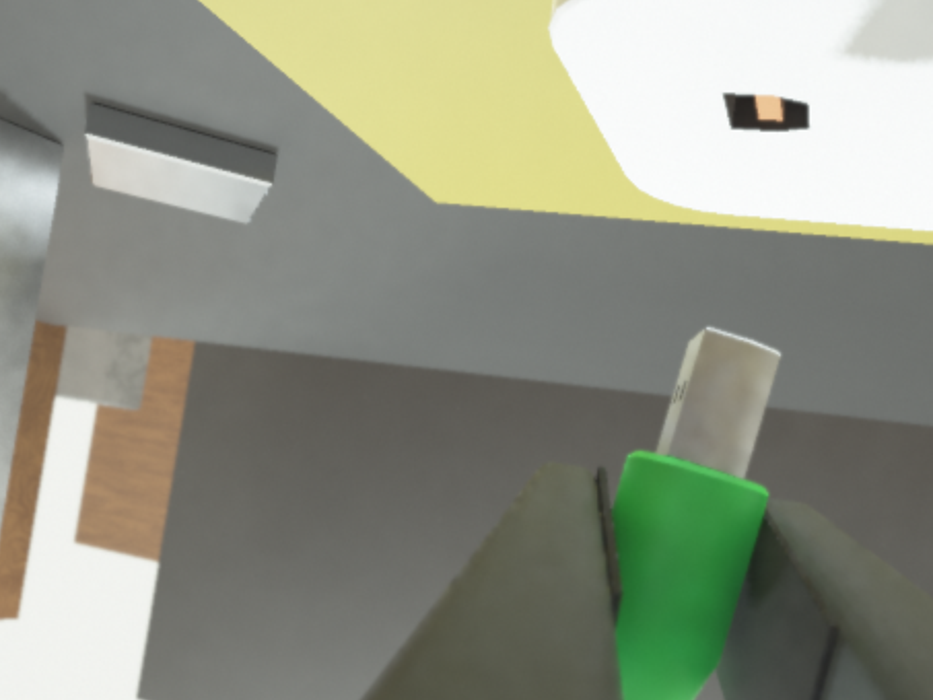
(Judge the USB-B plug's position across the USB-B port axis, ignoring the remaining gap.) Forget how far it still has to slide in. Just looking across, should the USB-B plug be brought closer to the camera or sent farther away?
farther away
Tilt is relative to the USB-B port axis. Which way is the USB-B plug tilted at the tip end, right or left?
Right
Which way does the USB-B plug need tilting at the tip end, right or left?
Left
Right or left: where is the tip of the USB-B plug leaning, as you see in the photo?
right
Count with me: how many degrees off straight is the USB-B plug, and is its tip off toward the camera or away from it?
1.8 degrees, away from the camera.
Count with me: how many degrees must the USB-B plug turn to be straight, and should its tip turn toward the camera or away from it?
1.8 degrees, toward the camera.
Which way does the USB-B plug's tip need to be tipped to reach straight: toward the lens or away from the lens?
Toward the lens, by 1.8°.
